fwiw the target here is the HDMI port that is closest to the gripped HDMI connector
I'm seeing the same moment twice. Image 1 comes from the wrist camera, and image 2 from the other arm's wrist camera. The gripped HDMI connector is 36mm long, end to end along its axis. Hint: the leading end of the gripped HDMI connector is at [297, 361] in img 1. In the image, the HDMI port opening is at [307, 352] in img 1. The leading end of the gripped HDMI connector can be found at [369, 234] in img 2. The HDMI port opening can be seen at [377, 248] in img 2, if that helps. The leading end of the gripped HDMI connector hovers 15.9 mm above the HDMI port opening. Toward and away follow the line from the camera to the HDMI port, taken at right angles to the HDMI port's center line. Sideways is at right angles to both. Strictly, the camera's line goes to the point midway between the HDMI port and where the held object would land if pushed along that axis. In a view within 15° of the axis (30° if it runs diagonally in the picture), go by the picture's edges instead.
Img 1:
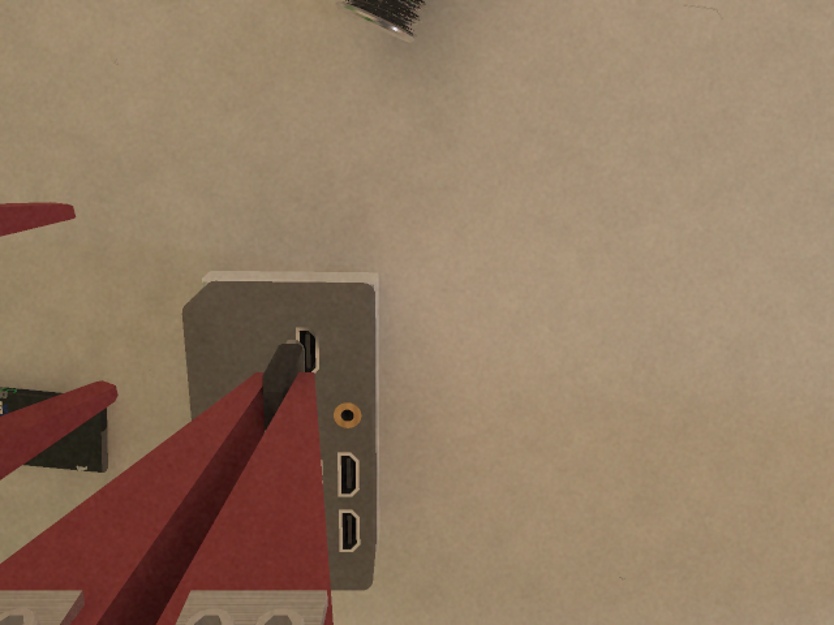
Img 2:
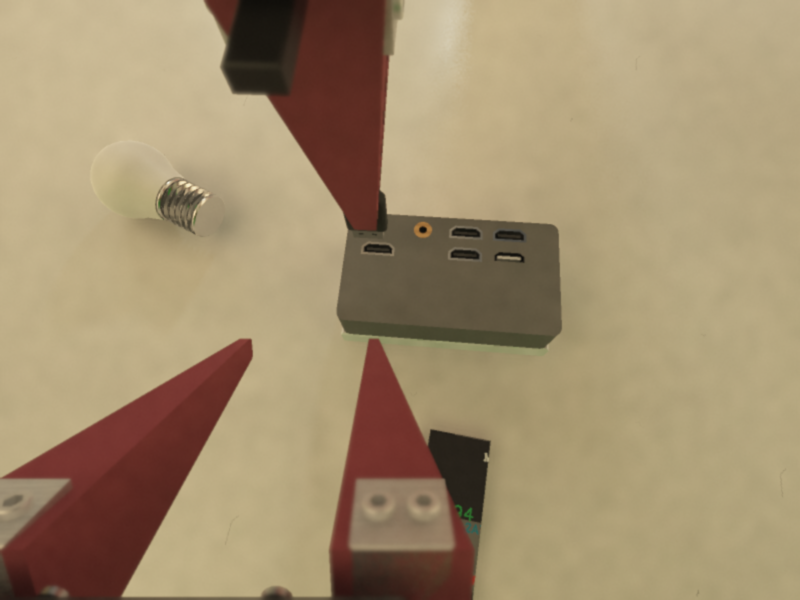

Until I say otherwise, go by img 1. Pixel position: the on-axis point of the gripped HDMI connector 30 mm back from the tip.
[278, 405]
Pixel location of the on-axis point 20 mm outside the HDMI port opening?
[297, 376]
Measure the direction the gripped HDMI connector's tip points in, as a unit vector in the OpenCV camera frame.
[0.00, -0.30, 0.95]
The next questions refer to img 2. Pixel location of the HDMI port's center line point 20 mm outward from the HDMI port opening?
[375, 228]
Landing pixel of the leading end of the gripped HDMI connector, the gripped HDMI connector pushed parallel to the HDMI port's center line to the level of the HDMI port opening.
[371, 249]
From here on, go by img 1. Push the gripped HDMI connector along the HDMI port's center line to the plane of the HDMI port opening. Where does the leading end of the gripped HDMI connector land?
[305, 343]
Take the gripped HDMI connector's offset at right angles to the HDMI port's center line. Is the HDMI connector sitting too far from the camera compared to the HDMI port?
No
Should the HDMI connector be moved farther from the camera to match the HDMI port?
Yes
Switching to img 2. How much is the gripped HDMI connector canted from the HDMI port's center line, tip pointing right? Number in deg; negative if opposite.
0
